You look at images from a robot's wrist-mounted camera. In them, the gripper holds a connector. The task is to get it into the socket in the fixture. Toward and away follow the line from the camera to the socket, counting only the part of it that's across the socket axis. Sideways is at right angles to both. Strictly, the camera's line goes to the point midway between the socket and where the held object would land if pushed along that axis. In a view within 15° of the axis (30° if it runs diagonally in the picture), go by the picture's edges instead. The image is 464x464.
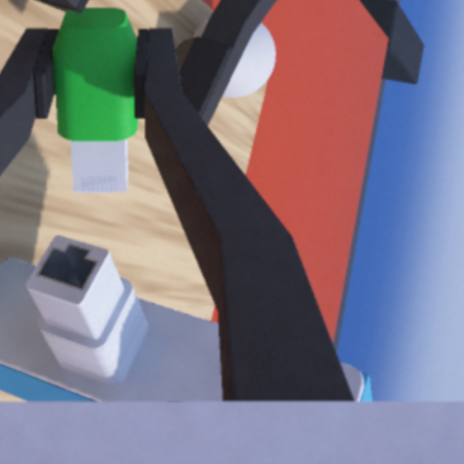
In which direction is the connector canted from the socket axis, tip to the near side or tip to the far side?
Near side
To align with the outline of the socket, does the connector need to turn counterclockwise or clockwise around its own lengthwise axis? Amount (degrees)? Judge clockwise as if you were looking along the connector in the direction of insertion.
Clockwise, 26.2 degrees
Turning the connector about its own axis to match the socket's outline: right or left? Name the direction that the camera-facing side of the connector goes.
Left
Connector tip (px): (101,184)
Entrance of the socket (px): (67,268)
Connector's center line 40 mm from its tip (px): (94,18)
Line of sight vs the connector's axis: 56.8 degrees
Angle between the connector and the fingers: 90.0 degrees
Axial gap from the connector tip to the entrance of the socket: 22.3 mm
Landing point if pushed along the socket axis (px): (124,242)
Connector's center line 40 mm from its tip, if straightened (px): (50,56)
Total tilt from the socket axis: 21.4 degrees
